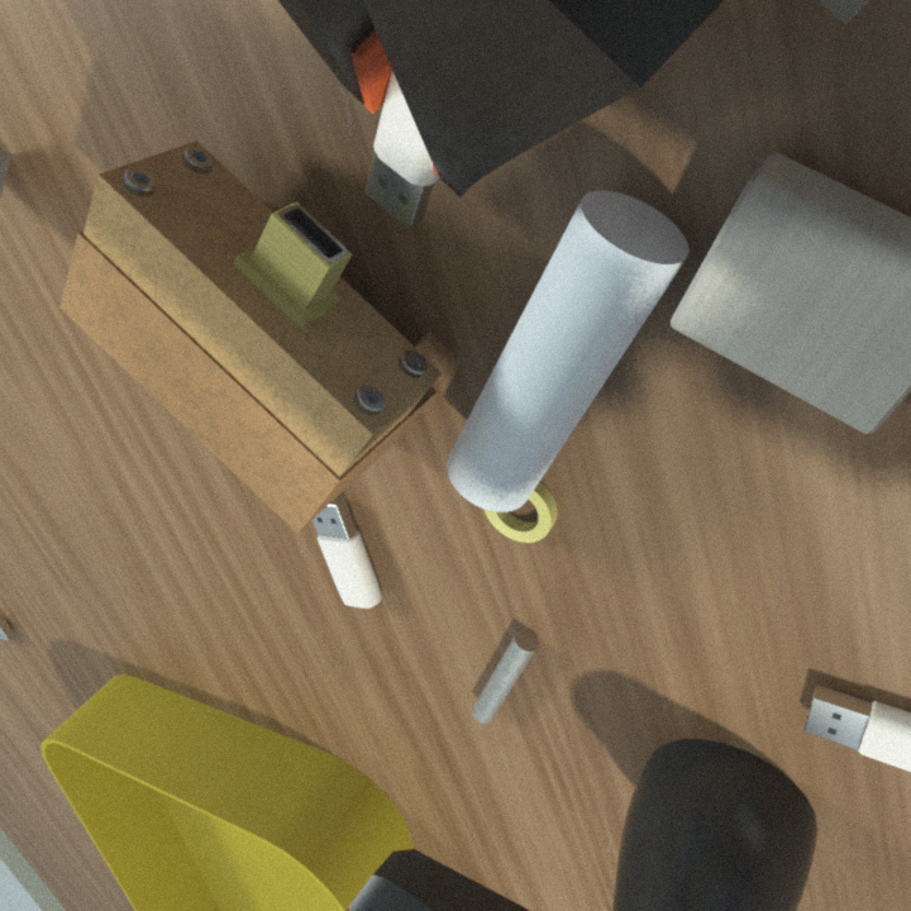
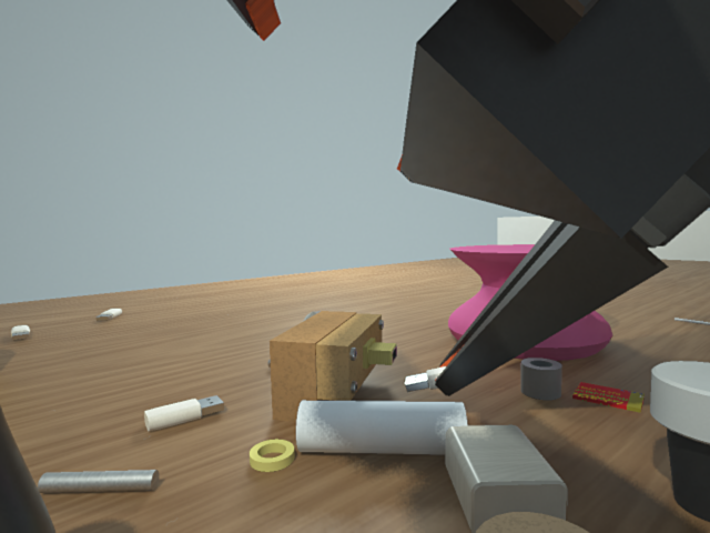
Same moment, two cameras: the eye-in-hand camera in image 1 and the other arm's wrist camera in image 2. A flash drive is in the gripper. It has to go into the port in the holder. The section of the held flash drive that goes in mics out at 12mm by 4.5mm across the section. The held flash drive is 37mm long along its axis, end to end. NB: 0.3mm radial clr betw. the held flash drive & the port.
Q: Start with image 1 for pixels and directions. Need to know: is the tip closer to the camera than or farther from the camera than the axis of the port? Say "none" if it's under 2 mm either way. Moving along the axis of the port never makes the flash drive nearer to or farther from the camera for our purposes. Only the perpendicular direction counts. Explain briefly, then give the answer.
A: Image 1: tip at [393, 206], port at [313, 233]
Image 2: tip at [406, 384], port at [394, 354]
Let g be the gap along the axis, d the offset away from image 1's camera, and s the offset to the right in image 1
s ≈ 11.0 mm
In image 1 it looks 12.7 mm out along the axis: 0.79 g + 0.62 d - 0.03 s = 12.7
In image 2 it looks 15.7 mm across the axis (down is positive): 0.8 d + 0.6 s = 15.7
Solving: g = 7.6 mm, d = 11.4 mm
Answer: farther
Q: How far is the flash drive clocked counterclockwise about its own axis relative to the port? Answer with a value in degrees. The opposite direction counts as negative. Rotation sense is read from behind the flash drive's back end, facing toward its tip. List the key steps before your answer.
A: Across its tip, its midline runs from [371, 188] to [416, 224]
Matched to the port, that would run from [371, 188] to [416, 224]
So it's rolled about 0°
Answer: 0
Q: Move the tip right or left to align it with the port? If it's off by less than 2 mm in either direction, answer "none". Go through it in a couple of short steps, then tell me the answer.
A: Tip at [393, 206], port at [313, 233]
Gap along the axis ≈ 7.6 mm
Pushed straight in, it lands at [377, 232]
Its miss has a component of 55.9 px right
Scale that way ≈ 5.07 px/mm
Offset = 55.9 / 5.07 = 11.0 mm
Answer: left
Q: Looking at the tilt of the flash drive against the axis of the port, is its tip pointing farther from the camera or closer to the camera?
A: farther
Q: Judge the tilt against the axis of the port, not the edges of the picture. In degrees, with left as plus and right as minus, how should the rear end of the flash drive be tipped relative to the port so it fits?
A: -11°
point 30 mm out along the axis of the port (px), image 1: [378, 109]
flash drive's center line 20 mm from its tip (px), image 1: [416, 128]
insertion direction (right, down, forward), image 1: [-0.49, 0.51, 0.70]
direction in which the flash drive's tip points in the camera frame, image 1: [-0.27, 0.45, 0.85]
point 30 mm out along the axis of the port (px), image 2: [449, 357]
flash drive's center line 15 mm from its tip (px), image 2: [433, 379]
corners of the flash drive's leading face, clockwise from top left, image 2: [405, 376], [408, 384], [407, 392], [404, 384]
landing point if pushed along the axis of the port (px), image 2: [392, 383]
